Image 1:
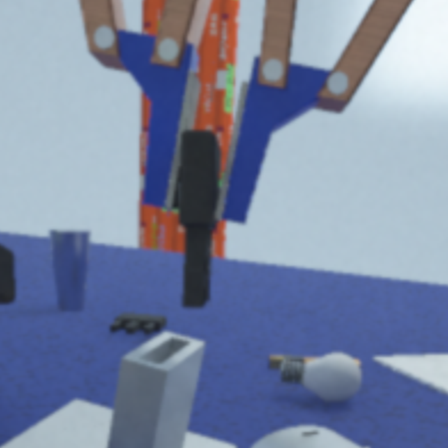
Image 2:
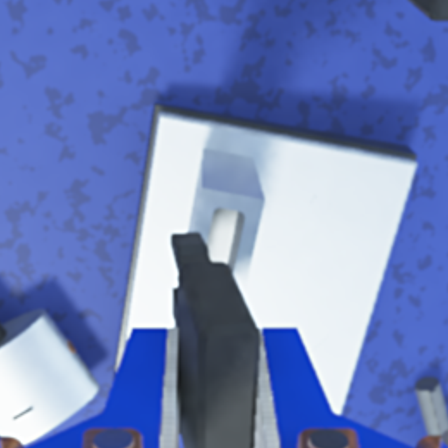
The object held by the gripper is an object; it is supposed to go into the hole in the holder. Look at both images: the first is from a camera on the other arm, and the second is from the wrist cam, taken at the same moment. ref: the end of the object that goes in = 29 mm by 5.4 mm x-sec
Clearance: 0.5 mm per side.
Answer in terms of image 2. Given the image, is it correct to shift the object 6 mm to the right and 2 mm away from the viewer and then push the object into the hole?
No. Swing the object's back end 10 degrees to the left and 6 degrees toward the viewer, pivoting on its leading end. Twist it 11 degrees clockwise, as seen from its back end. Then make that move, and guide it straight in.
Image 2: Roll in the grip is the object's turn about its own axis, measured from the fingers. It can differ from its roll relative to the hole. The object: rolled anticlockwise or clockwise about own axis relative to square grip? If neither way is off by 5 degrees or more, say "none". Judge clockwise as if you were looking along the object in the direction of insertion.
none
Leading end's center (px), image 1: [196, 303]
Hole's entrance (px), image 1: [166, 349]
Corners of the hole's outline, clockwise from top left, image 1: [137, 358], [172, 336], [192, 341], [160, 364]
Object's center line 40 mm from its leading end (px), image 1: [202, 141]
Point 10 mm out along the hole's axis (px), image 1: [173, 314]
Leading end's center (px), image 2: [185, 298]
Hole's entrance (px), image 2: [215, 281]
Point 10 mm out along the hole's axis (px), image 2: [216, 299]
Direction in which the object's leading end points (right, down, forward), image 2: [-0.16, -0.53, 0.84]
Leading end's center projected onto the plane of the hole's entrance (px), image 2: [187, 273]
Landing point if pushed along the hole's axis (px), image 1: [186, 355]
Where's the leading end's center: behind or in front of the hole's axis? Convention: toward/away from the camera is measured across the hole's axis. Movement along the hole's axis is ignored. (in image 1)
In front
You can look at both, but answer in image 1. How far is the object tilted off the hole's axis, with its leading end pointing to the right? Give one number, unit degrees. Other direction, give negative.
9
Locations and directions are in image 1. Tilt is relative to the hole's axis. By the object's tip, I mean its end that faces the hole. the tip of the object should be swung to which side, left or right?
left
